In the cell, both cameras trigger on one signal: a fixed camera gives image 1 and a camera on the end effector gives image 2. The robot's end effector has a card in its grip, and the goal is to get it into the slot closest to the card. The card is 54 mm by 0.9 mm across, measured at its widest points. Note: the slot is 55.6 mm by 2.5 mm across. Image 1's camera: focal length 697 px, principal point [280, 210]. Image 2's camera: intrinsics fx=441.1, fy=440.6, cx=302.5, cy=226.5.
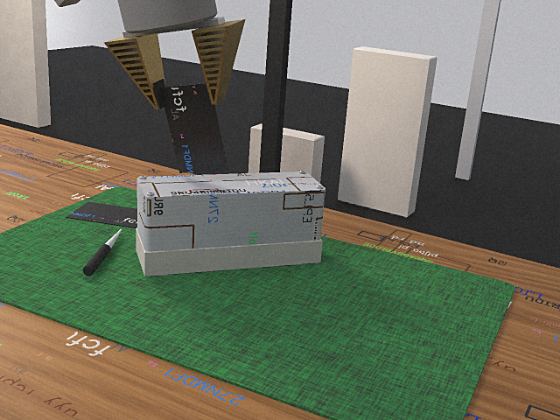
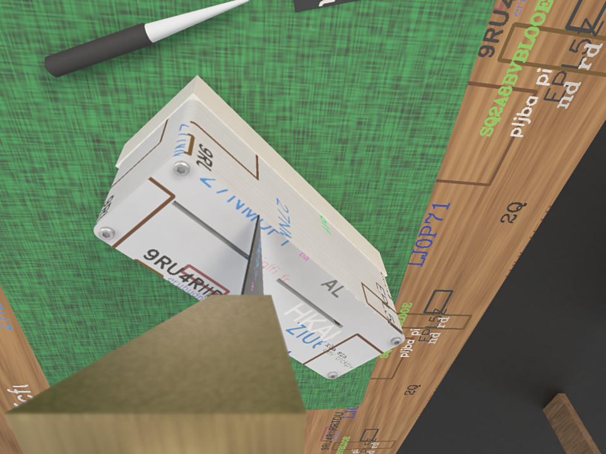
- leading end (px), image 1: [203, 172]
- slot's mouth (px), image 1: [183, 182]
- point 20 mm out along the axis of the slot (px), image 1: [184, 162]
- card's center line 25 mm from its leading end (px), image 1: [198, 147]
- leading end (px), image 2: [261, 267]
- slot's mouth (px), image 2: [221, 237]
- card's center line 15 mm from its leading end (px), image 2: [258, 285]
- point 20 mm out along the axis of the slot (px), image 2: [219, 268]
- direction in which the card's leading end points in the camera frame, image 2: [0.00, -0.45, 0.89]
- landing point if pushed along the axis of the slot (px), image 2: [261, 255]
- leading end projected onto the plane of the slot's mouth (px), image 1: [203, 179]

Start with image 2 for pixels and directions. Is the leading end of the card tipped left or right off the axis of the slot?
right

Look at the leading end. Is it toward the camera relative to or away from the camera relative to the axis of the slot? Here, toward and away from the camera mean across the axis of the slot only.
away

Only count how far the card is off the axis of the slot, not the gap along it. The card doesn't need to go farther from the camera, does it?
No, it doesn't.

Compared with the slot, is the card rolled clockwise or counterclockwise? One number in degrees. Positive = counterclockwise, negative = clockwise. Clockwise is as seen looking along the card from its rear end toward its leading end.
-40

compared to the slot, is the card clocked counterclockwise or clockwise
clockwise

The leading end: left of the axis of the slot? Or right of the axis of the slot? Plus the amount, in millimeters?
18.4 mm right

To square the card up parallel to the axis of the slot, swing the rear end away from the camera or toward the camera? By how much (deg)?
12° away

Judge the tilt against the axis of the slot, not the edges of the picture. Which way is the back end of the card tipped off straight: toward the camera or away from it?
The back end is tipped toward the camera.
